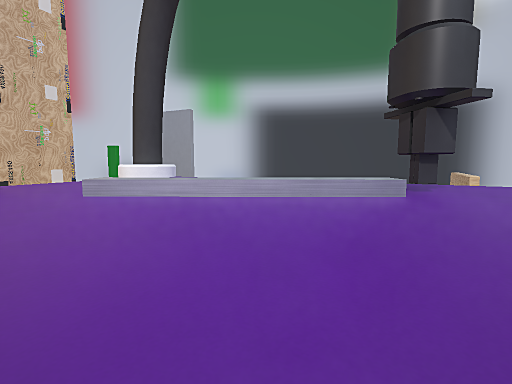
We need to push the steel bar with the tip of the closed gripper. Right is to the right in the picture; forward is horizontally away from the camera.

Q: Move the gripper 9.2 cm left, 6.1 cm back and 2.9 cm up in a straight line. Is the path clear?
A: Yes
